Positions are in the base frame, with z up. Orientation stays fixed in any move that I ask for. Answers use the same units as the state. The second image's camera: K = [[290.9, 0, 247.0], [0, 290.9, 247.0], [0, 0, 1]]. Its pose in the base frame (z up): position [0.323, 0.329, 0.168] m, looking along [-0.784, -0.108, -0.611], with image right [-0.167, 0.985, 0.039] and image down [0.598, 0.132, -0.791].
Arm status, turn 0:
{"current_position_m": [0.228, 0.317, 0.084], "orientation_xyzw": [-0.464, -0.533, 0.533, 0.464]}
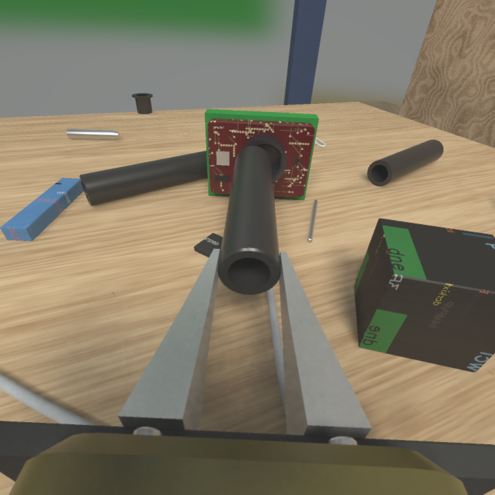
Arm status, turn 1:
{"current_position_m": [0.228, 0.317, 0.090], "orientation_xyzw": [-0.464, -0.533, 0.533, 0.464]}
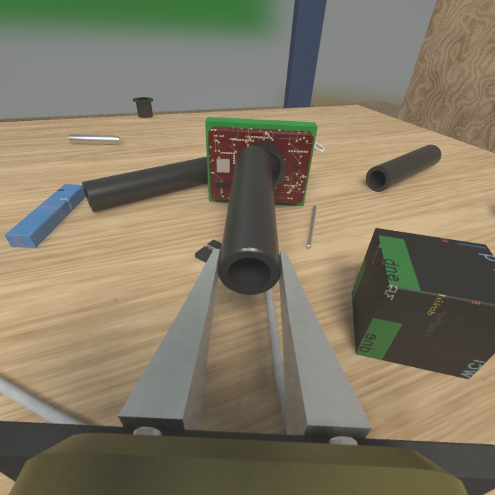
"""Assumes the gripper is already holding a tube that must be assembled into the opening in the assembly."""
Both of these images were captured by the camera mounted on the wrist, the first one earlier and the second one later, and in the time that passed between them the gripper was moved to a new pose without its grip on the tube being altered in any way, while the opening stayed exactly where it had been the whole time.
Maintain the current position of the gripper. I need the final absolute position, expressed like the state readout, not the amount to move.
[0.228, 0.317, 0.090]

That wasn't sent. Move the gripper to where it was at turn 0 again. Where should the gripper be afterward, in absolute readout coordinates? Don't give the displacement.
[0.228, 0.317, 0.084]
